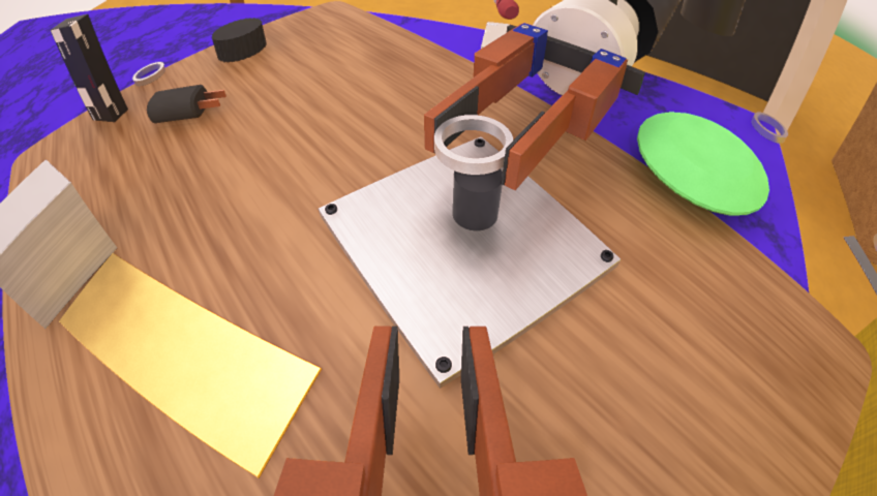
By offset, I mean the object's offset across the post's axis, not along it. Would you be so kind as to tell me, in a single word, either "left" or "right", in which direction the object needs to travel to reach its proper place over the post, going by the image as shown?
right
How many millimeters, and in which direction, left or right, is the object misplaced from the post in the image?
3.4 mm, left
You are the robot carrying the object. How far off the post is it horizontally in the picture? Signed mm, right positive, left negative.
-3.4 mm
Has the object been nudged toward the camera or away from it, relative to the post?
Away from it
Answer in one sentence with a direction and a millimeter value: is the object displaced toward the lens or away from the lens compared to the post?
It is displaced 4.3 mm away from the lens.
